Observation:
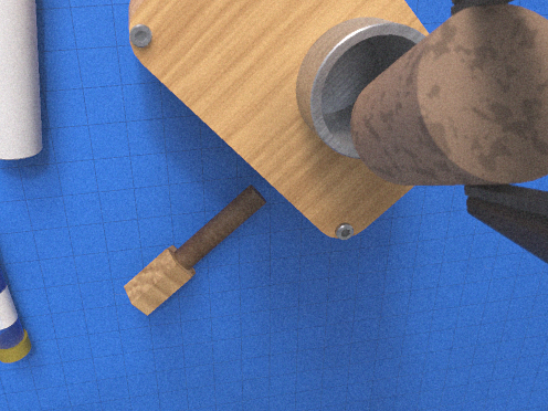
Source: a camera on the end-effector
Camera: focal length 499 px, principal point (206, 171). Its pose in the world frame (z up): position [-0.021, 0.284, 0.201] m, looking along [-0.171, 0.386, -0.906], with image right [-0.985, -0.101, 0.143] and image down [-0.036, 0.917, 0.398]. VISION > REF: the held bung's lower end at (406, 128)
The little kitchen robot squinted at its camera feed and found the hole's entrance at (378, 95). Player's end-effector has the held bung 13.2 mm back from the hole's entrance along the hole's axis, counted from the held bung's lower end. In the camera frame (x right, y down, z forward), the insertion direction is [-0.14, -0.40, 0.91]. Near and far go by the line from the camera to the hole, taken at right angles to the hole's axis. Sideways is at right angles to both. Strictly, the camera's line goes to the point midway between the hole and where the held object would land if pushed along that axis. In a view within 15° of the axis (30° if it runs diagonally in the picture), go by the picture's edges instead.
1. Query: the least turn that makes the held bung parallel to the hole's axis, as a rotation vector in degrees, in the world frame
[-29, -4, 0]

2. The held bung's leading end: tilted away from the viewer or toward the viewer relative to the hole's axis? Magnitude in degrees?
17° away

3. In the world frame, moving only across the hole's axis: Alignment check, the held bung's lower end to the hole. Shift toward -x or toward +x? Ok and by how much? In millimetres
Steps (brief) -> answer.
Move toward the bottom of the picture ≈ -3.5 mm, along [0.41, 0.91, 0.00]
Move away from the viewer ≈ -4.5 mm, along [-0.91, 0.41, 0.00]
x: -3.5 × 0.41 + -4.5 × -0.91 = 2.7 mm
Answer: 2.7 mm +x

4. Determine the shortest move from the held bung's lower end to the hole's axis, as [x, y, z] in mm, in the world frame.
[2.7, -5.1, 0.0]

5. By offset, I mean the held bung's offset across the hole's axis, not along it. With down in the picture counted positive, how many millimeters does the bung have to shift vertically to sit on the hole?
-3.5 mm

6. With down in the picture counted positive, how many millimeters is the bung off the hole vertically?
3.5 mm

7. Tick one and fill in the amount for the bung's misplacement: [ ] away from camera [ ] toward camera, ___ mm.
Away from camera, 4.5 mm

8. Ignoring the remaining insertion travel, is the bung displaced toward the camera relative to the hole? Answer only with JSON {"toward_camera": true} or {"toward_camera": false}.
{"toward_camera": false}

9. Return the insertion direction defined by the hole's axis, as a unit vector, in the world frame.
[0.00, 0.00, -1.00]

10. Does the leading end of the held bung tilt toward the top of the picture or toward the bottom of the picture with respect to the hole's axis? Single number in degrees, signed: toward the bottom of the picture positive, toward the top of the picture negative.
24

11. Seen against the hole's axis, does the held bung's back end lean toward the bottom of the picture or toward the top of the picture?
Up

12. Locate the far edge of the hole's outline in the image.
(420, 121)

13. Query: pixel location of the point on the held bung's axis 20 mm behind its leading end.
(451, 111)

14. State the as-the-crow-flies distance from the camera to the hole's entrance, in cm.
14.9 cm

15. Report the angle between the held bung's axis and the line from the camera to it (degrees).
30

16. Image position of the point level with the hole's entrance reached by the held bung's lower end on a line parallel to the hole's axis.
(382, 113)

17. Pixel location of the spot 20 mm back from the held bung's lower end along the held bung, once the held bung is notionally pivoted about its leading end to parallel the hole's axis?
(451, 156)
